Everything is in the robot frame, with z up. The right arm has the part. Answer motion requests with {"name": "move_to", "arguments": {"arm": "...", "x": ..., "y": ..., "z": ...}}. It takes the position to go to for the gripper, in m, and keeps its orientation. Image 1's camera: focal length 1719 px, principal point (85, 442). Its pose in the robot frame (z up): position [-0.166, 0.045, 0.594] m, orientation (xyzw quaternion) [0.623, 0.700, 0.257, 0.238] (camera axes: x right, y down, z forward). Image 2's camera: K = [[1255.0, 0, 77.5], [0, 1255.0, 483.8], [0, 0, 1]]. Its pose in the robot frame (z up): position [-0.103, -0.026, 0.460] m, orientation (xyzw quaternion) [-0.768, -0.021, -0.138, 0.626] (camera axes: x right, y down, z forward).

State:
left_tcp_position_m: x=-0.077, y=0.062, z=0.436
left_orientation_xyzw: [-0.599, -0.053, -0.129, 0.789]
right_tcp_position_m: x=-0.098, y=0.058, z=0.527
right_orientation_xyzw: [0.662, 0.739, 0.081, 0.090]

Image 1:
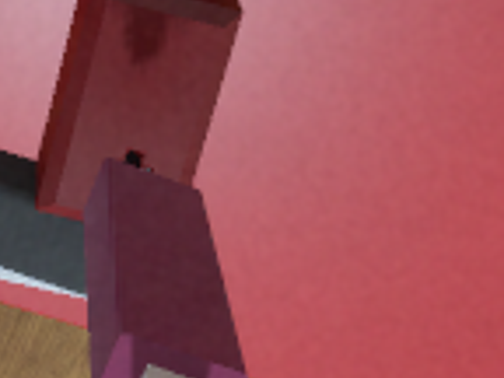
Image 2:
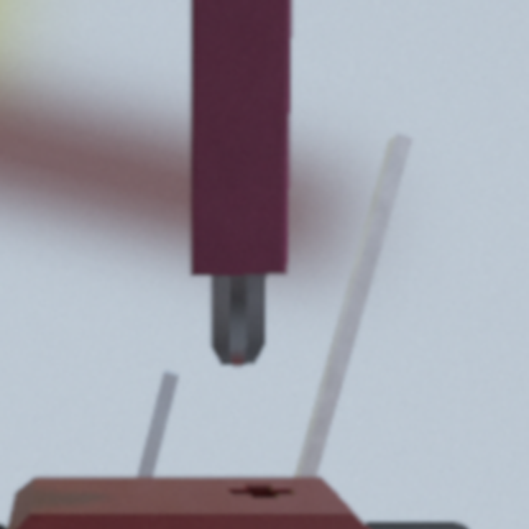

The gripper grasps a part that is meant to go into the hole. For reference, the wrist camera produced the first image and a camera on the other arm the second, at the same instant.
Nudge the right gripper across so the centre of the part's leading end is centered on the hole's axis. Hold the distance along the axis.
{"name": "move_to", "arguments": {"arm": "right", "x": -0.096, "y": 0.058, "z": 0.527}}

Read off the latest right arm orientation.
[0.662, 0.739, 0.081, 0.090]
